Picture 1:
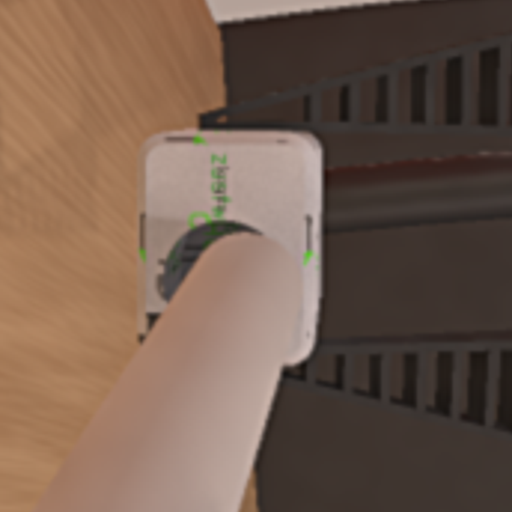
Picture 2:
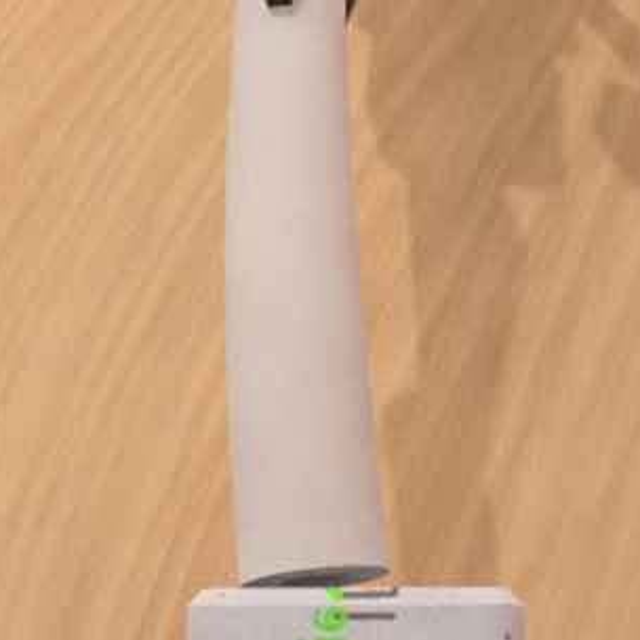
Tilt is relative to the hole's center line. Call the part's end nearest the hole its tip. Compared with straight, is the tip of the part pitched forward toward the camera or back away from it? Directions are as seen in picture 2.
The tip is pitched forward toward the camera.

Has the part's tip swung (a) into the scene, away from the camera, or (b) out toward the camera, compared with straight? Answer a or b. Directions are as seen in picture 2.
b

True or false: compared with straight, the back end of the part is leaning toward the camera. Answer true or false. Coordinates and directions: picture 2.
false

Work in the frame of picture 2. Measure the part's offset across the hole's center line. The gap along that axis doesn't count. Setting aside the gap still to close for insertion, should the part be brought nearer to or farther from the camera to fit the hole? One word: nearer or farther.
farther

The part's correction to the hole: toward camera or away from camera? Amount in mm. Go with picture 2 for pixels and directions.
Away from camera, 5 mm.

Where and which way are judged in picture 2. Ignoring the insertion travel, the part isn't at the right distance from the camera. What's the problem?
It's too close to the camera.

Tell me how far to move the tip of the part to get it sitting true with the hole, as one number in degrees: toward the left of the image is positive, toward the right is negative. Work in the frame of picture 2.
7°

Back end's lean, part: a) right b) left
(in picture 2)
b

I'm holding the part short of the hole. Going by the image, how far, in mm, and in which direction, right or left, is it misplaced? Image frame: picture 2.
2 mm, left

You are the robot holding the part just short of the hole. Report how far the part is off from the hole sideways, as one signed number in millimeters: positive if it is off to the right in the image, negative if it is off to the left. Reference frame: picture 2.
-2 mm
